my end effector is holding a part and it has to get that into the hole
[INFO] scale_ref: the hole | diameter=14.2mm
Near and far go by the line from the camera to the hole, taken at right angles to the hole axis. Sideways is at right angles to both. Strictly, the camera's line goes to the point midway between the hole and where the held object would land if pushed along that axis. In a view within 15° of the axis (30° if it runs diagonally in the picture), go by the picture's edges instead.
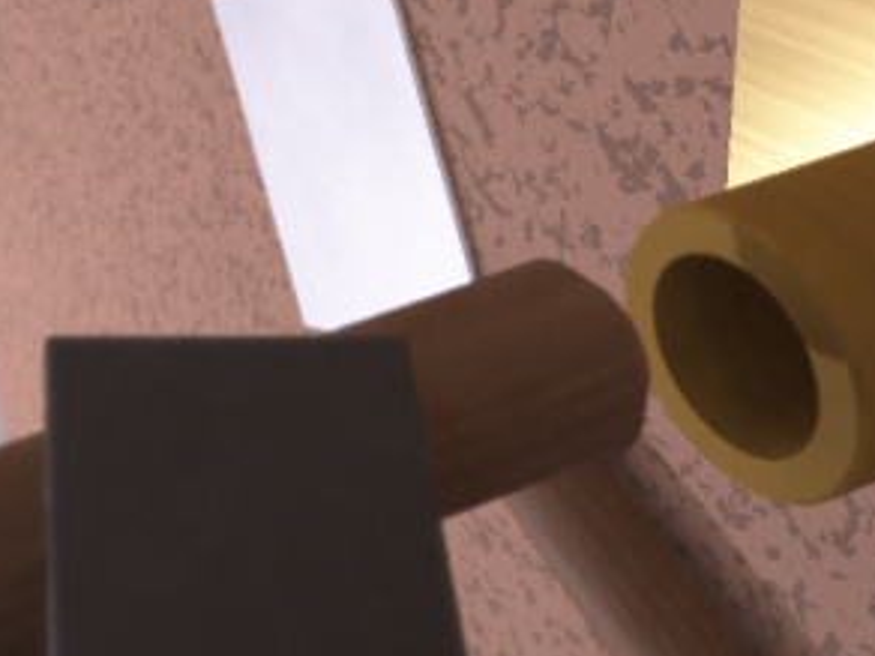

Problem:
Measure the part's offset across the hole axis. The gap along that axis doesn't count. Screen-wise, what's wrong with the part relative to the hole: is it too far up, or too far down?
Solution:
It's too far up on the screen.
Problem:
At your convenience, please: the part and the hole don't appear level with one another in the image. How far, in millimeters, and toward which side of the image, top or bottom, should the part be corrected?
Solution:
Toward the bottom, 3 mm
